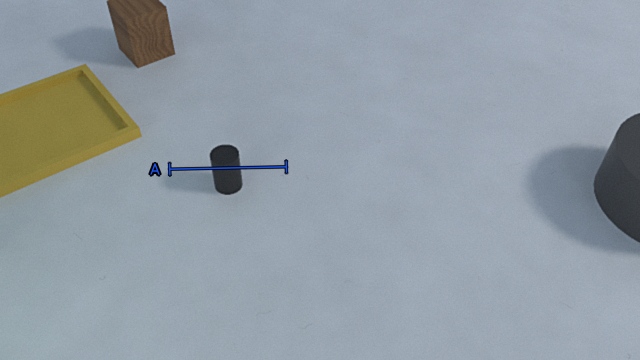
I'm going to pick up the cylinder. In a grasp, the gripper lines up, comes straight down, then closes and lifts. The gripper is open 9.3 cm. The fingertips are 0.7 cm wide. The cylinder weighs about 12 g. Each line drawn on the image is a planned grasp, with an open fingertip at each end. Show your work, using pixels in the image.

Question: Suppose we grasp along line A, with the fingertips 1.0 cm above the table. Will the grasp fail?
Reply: Open fingertips: (169, 169) and (286, 166)
Way in: clear.
The fingers overlap it by 2.3 cm from their tips.
Width at the pads: 2.1 cm
Once gripped, the pads press on it about 5° from head-on.
Weight: about 12 g
Center of mass: (226, 169), 0.9 cm horizontally from the middle of where it's gripped
The pads can hold that.
Answer: No
